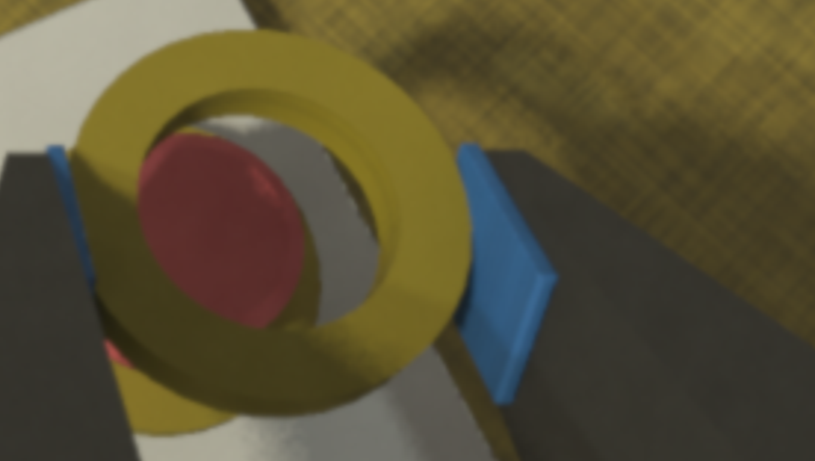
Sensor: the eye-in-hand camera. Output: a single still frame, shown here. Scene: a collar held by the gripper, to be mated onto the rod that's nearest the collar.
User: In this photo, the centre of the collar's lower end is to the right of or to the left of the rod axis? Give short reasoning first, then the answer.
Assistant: Lower end at (251, 230), rod at (197, 234)
Gap along the axis ≈ 15.4 mm
Pushed straight on, it lands at (216, 265)
Its miss has a component of 17.0 px to the right
Scale that way ≈ 9.85 px/mm
Offset = 17.0 / 9.85 = 1.7 mm
Answer: Right
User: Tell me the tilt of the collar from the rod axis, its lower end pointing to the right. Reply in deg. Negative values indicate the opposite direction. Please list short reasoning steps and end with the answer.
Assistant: Lower end at (251, 230)
10 mm back along its center line: (281, 186)
If it were straight, that would be at (278, 203)
The difference has a component of 4.0 px to the right
At about 11.63 px/mm, that's 4.0 / 11.63 = 0.3 mm
Its top leans asin(0.3 / 10) = 2° that way, so its lower end points to the left
Answer: -2
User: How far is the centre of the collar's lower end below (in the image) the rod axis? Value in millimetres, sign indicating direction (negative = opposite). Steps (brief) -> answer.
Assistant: Lower end at (251, 230), rod at (197, 234)
Gap along the axis ≈ 15.4 mm
Pushed straight on, it lands at (216, 265)
Its miss has a component of 31.4 px toward the bottom of the picture
Scale that way ≈ 9.6 px/mm
Offset = 31.4 / 9.6 = 3.3 mm
Answer: 3.3
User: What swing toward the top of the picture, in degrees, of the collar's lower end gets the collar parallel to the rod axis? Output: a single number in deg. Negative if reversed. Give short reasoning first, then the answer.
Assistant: Lower end at (251, 230)
10 mm back along its center line: (281, 186)
If it were straight, that would be at (278, 203)
The difference has a component of 17.2 px toward the top of the picture
At about 11.22 px/mm, that's 17.2 / 11.22 = 1.5 mm
Its top leans asin(1.5 / 10) = 9° that way, so its lower end points toward the bottom of the picture
Answer: 9
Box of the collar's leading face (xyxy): [58, 58, 446, 419]
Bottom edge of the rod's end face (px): (202, 324)
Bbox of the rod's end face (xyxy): [104, 145, 289, 324]
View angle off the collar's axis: 27 degrees
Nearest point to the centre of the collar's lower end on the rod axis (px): (230, 195)
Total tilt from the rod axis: 9 degrees
